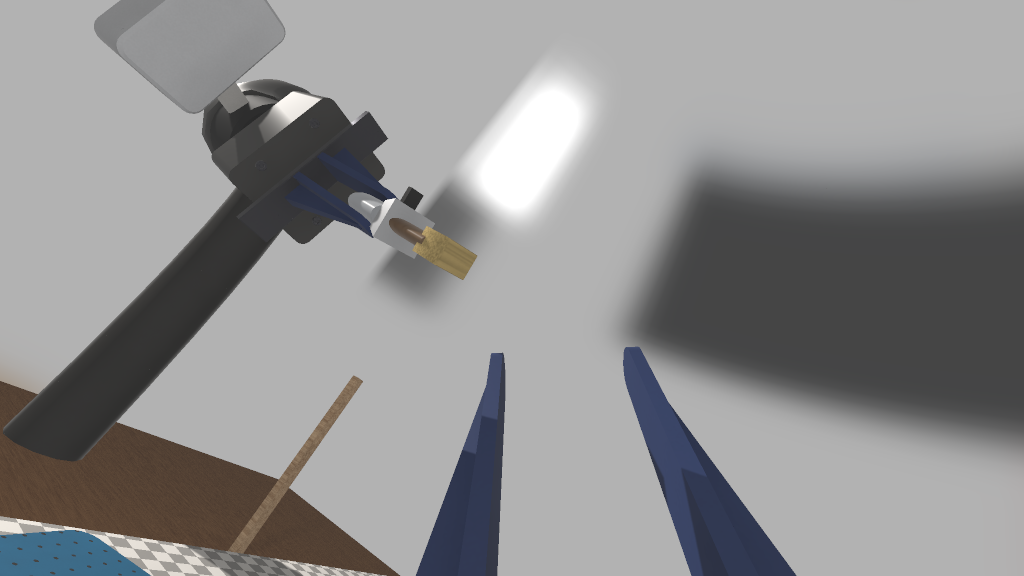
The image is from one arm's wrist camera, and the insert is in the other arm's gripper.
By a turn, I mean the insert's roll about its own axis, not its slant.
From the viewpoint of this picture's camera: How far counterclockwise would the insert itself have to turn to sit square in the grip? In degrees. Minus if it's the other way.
-18
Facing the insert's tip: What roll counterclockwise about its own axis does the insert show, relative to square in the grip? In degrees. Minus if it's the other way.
18
